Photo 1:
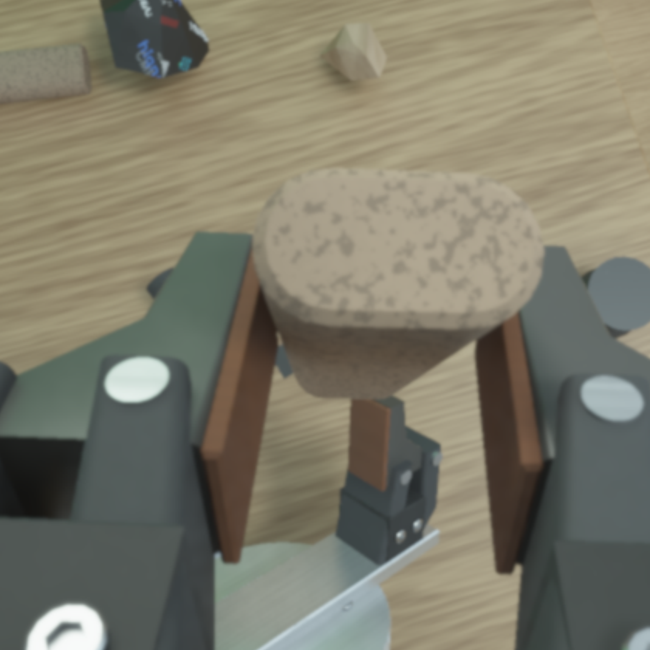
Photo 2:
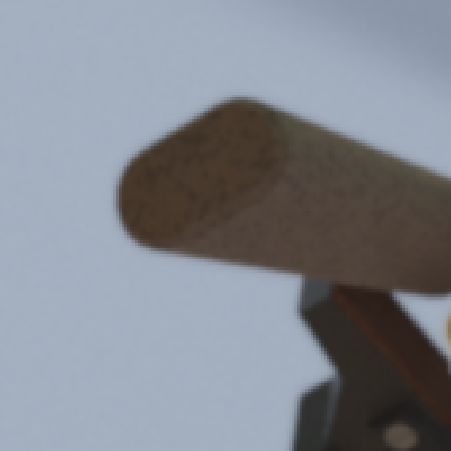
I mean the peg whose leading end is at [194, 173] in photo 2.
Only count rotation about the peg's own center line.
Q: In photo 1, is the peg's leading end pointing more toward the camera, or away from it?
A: away

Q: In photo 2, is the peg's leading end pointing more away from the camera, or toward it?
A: toward

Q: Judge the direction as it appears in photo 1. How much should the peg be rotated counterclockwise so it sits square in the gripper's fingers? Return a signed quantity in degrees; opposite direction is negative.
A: -2

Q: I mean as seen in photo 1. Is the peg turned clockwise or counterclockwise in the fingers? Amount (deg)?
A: counterclockwise, 2°
